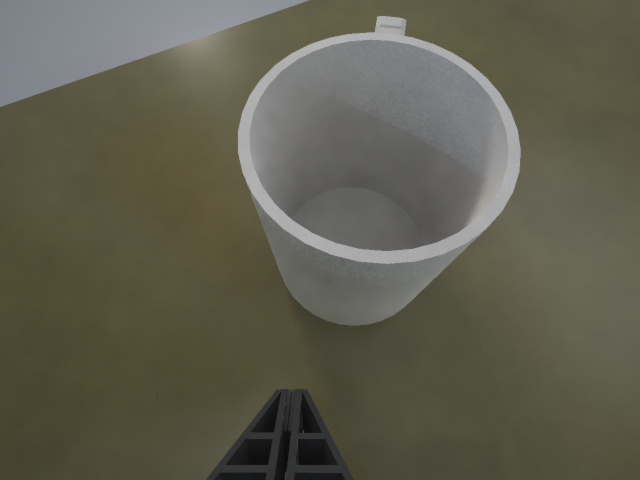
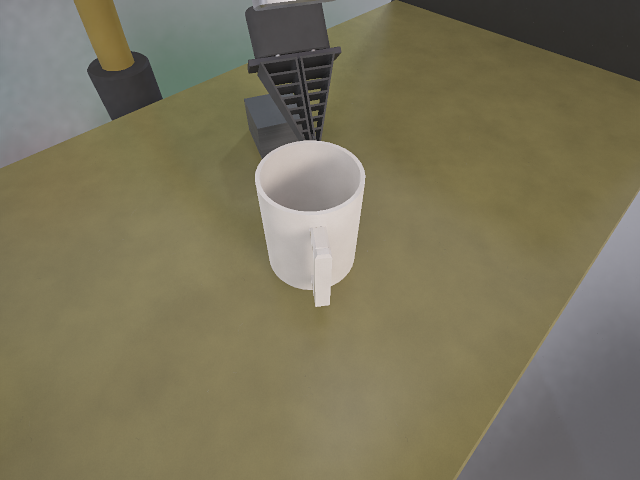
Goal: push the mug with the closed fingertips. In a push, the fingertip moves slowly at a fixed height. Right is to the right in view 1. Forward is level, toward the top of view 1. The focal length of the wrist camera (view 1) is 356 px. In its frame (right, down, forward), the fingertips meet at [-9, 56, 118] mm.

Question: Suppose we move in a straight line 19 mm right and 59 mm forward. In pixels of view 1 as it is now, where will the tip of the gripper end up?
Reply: [346, 242]

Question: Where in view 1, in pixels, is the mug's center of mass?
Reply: [360, 204]

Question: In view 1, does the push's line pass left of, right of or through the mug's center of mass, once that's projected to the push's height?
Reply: Through it

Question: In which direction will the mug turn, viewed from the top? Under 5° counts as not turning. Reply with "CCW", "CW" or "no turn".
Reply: no turn
